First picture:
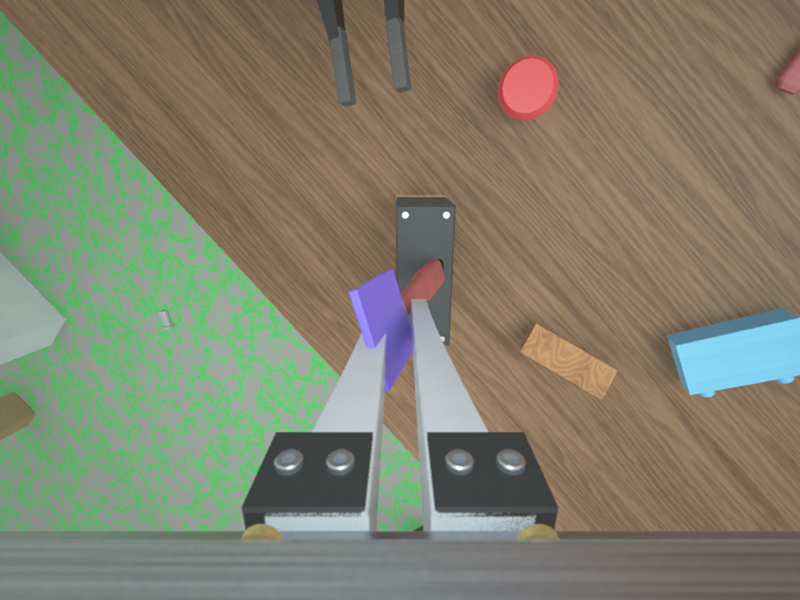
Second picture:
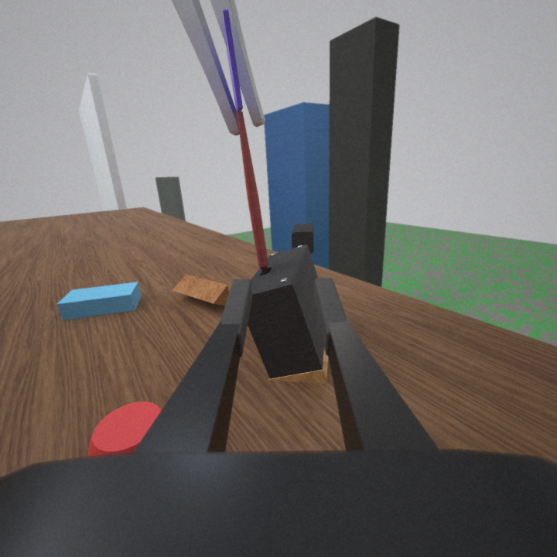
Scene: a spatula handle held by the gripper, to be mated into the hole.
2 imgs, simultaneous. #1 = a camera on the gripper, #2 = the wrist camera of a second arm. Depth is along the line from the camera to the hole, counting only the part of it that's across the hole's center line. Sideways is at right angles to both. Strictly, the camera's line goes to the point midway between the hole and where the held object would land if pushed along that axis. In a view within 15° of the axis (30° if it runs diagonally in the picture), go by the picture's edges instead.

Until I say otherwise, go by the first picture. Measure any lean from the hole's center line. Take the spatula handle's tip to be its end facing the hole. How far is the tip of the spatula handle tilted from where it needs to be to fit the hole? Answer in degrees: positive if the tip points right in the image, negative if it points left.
+11°

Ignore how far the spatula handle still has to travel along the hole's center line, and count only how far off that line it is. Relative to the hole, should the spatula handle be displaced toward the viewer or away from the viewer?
Away from the viewer

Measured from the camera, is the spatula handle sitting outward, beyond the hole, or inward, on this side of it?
Inward

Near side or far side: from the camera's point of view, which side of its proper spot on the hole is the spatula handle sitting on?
Near side

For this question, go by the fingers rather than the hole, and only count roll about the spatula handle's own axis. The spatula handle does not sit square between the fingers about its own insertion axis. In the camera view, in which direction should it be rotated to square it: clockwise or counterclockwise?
Clockwise

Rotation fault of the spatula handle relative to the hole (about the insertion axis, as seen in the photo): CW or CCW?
CCW

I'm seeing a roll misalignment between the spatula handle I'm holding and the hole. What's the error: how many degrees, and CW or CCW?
18° CCW

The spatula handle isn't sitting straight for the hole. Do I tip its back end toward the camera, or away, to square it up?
Away
